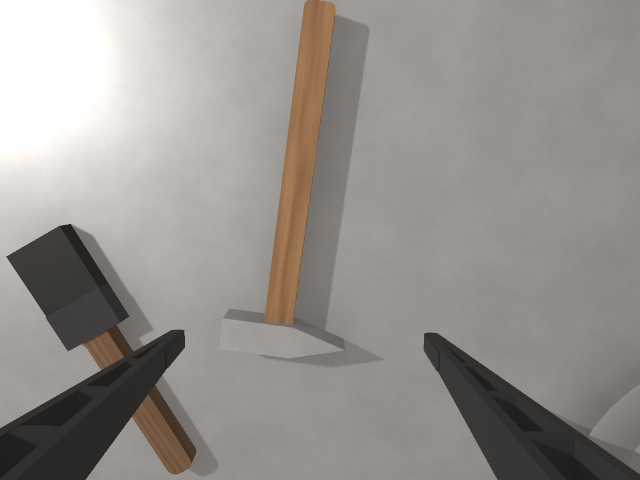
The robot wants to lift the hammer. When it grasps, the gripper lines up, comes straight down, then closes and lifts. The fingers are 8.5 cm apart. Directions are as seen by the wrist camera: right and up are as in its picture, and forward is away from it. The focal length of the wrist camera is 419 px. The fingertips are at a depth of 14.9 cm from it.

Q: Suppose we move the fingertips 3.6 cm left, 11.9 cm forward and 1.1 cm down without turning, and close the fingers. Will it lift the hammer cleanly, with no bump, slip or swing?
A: Yes.
